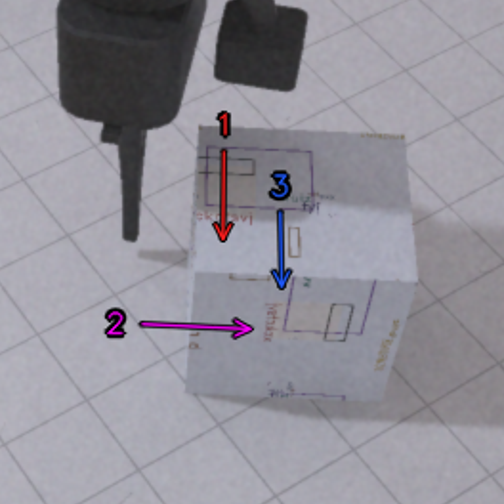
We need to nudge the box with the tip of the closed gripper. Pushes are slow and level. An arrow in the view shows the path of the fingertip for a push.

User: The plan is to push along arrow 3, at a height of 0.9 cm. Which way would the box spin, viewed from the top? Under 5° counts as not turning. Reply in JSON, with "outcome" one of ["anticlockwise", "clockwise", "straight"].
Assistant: {"outcome": "straight"}
